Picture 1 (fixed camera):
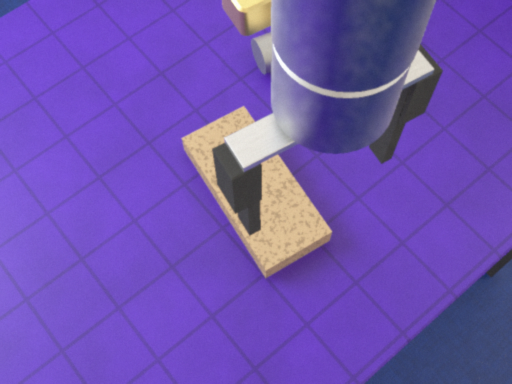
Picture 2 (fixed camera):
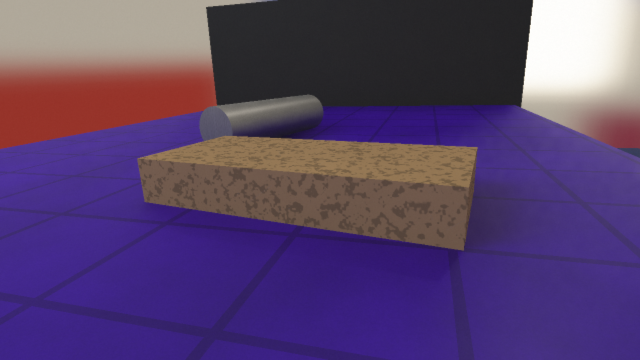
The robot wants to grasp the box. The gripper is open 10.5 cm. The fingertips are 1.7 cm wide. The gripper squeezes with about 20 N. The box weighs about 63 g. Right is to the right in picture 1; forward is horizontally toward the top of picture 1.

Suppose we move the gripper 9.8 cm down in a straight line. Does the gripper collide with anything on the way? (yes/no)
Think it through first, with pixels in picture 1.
Path of the gripper's tip: (316, 187) to (307, 234)
Height above the table: 13.2 cm to 3.3 cm
Nothing is in the way.
Answer: no
